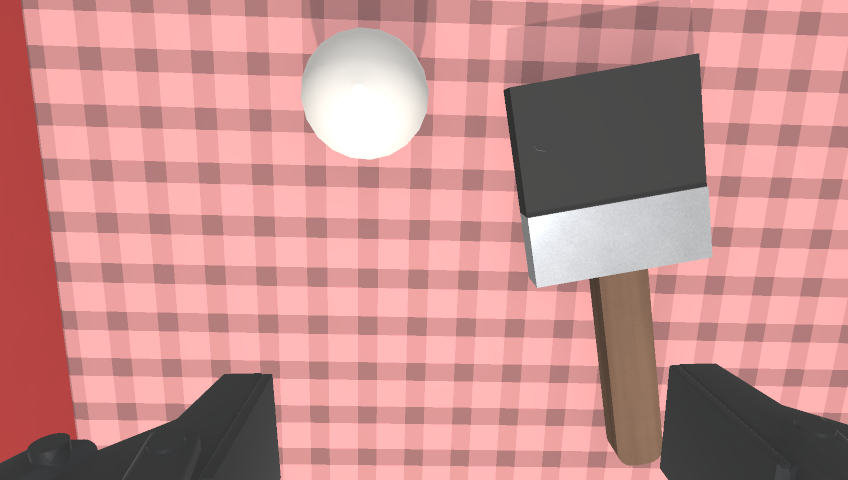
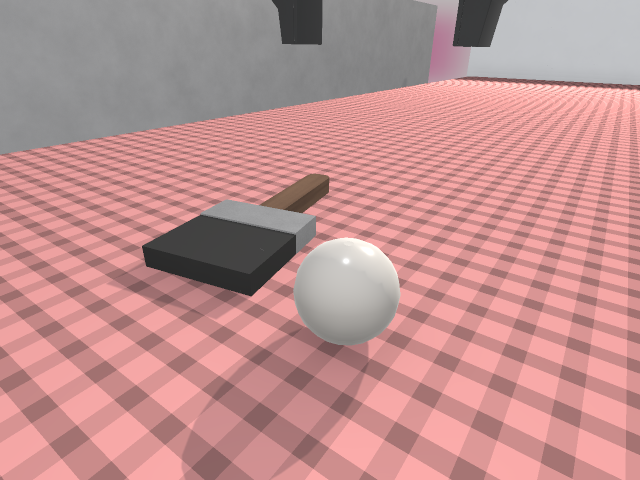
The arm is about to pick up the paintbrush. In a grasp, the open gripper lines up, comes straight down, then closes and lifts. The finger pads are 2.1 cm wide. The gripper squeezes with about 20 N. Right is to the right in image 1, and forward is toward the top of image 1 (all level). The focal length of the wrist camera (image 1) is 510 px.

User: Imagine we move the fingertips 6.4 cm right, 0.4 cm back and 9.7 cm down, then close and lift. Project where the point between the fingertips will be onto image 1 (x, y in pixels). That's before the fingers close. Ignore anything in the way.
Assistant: (612, 286)

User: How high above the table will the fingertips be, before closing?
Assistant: 0.7 cm

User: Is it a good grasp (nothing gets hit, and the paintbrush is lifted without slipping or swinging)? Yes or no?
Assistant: Yes
